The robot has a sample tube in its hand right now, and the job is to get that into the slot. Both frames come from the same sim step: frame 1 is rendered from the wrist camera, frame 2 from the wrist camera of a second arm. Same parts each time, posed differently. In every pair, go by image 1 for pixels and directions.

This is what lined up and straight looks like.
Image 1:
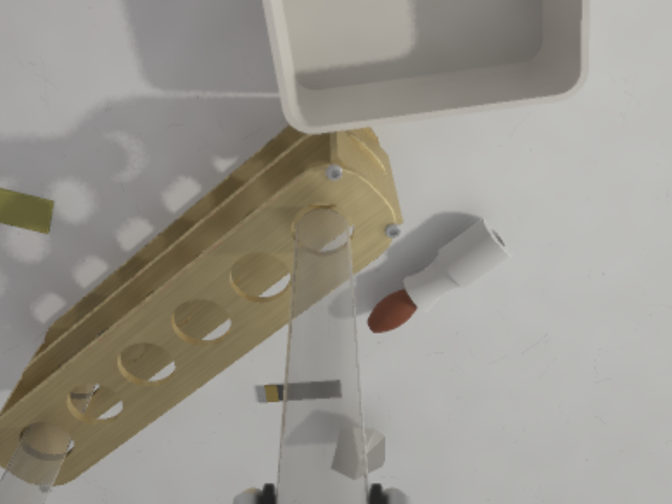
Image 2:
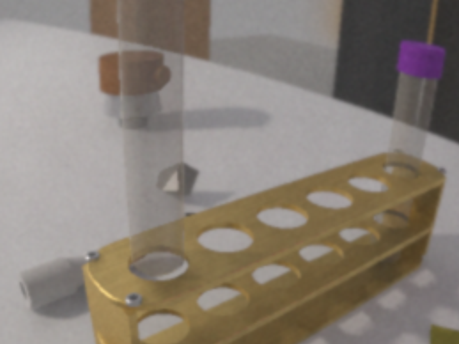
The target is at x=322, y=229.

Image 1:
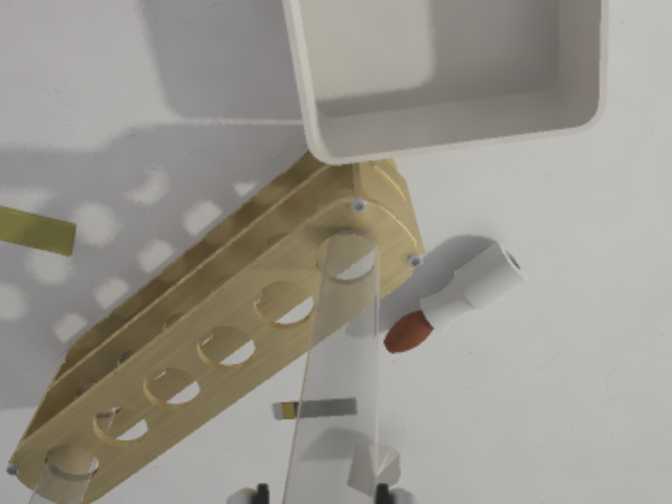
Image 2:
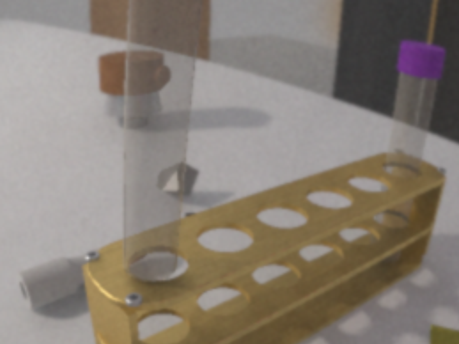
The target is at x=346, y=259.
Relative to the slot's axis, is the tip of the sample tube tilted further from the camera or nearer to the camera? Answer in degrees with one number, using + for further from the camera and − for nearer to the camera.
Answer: +6
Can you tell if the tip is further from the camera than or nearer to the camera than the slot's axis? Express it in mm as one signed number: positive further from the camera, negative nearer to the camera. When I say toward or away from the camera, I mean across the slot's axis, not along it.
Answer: -4
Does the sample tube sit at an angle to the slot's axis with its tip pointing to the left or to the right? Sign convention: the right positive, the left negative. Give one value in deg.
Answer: +5
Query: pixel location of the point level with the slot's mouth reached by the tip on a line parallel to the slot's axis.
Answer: x=352, y=249
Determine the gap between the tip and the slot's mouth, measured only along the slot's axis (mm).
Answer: 1 mm

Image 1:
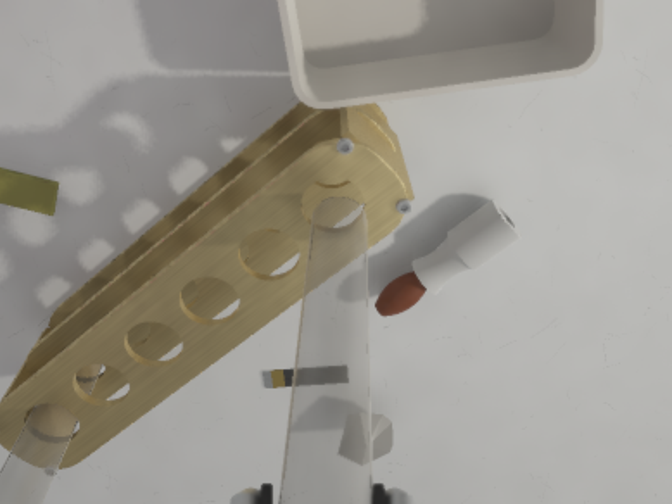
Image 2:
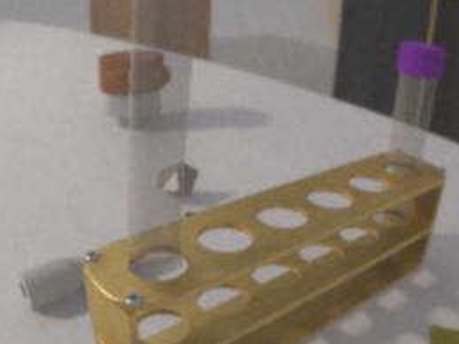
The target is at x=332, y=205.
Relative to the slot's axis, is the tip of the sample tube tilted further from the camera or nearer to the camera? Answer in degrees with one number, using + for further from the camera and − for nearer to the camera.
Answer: -3
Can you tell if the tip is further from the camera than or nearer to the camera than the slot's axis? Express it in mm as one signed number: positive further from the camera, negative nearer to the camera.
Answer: +4
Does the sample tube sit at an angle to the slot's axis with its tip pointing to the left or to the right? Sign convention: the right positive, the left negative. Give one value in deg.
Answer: +3
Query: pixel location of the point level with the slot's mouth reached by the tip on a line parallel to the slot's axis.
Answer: x=339, y=215
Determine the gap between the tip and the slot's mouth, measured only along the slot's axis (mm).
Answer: 1 mm

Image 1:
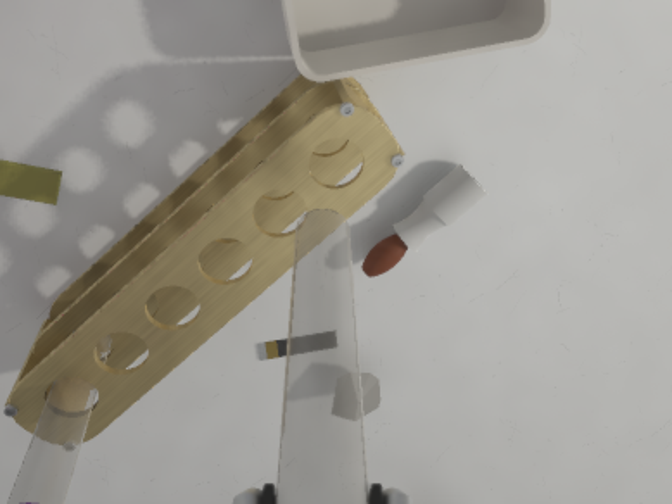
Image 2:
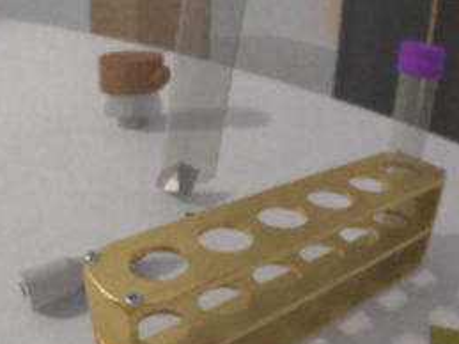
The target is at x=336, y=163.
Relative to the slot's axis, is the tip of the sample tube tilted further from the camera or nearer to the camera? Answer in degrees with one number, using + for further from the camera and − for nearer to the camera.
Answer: 0
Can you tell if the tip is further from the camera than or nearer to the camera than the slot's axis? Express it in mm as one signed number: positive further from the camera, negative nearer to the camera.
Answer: +7
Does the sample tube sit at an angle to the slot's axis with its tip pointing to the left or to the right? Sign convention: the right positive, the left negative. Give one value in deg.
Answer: +8
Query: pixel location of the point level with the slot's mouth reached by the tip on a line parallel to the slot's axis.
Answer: x=312, y=188
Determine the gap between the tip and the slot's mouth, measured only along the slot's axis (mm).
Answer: 28 mm

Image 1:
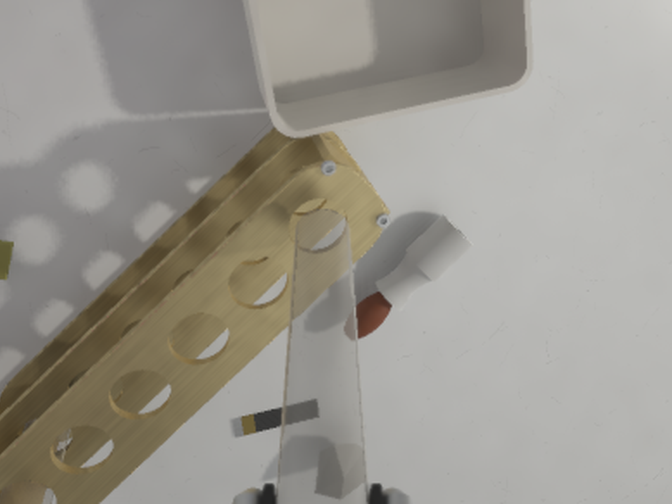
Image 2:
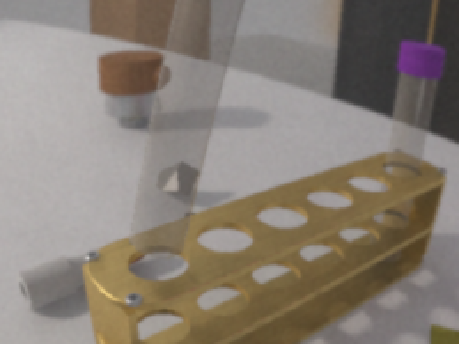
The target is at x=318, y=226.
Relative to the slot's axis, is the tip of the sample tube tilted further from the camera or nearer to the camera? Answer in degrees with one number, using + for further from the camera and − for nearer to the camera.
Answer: -1
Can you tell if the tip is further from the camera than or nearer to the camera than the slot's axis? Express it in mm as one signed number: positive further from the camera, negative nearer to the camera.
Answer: -3
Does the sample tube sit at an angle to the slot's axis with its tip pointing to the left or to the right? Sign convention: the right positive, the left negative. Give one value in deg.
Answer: +13
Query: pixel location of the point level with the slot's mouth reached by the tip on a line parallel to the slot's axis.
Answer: x=317, y=217
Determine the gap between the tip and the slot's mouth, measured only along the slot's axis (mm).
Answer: 9 mm

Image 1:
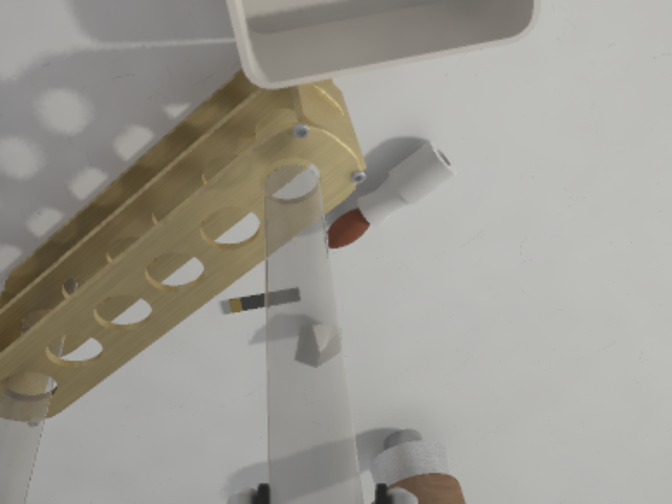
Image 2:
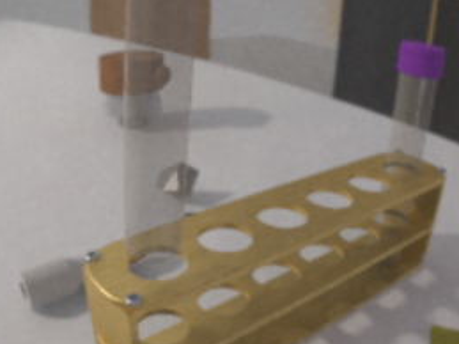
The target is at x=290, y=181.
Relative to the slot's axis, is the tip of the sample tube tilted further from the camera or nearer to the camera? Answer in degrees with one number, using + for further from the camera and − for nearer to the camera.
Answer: 0
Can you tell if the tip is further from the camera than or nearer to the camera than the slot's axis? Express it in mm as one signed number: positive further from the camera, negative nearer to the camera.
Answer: -9
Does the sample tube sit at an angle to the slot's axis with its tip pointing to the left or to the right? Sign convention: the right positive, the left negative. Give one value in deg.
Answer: +3
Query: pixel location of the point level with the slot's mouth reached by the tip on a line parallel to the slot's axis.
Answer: x=287, y=161
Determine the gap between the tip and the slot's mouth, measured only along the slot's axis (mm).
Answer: 11 mm
